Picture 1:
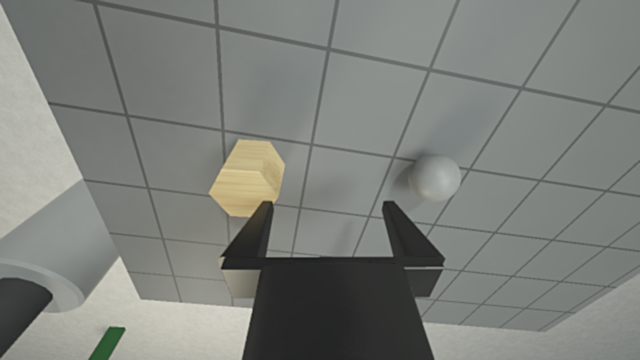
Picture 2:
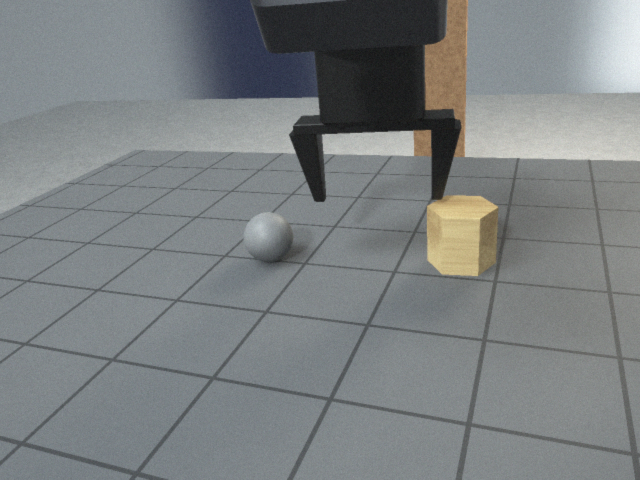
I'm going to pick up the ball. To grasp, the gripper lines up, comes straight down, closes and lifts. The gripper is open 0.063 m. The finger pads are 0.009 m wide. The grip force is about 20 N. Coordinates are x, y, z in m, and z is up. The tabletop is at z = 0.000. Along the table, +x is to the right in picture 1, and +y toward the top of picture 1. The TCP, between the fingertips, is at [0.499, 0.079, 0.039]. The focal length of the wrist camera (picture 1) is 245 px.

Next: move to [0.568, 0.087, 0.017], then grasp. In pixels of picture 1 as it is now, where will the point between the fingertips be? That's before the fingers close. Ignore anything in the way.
[435, 173]

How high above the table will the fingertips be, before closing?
0.017 m

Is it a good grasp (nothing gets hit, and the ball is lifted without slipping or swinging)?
Yes.

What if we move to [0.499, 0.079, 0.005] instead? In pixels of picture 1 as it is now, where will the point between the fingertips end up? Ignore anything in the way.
[326, 172]

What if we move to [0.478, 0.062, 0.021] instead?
[295, 207]
